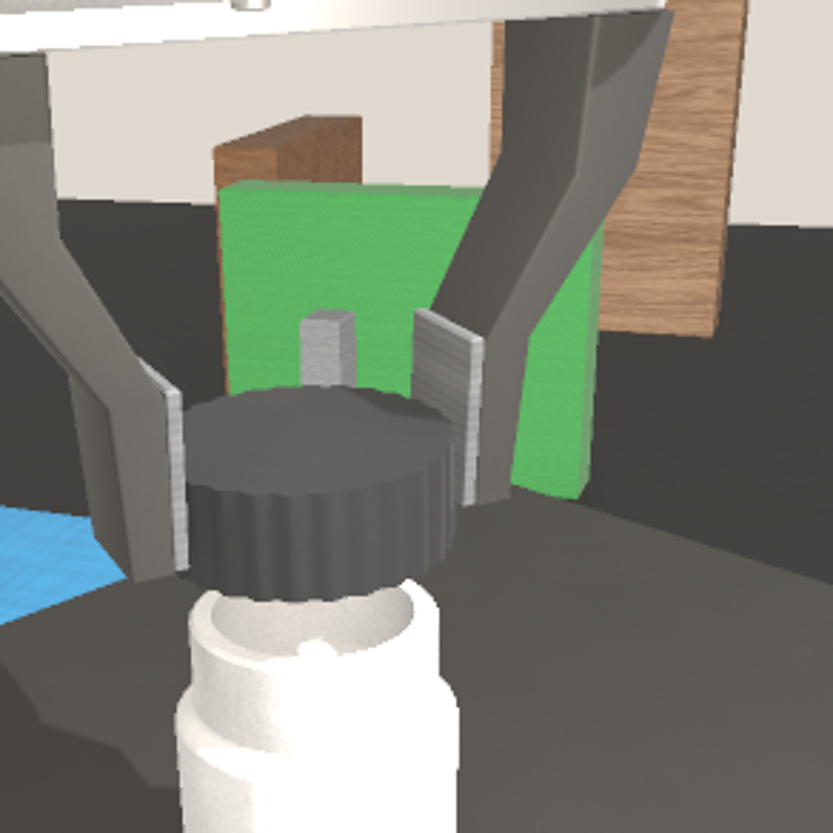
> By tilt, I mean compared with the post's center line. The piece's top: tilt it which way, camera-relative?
Away from the camera.
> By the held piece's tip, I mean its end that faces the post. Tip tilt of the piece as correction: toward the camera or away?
As correction, the tip should be tilted 1.9° toward the camera.
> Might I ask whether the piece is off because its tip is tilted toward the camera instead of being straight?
No
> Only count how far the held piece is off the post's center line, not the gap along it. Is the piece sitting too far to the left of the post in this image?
Yes
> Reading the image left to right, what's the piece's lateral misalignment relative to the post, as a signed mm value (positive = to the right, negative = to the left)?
-1 mm
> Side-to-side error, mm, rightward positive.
-1 mm
